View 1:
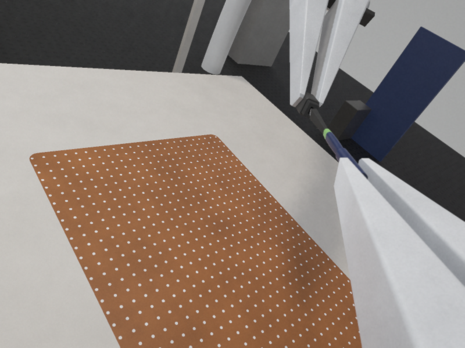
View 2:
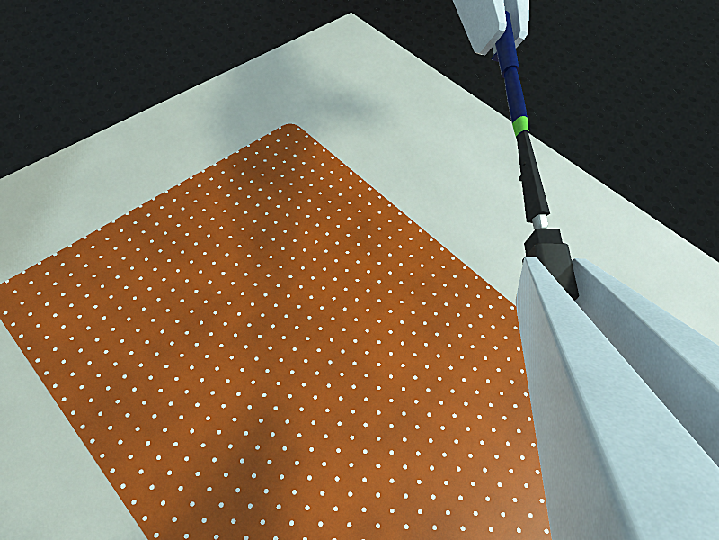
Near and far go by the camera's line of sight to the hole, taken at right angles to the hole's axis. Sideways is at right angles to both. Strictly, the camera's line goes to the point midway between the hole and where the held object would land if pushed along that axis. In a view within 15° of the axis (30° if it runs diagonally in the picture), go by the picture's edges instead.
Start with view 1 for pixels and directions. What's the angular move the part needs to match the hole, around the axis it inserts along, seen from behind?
19 degrees clockwise
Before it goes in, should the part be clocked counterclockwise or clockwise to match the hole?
clockwise
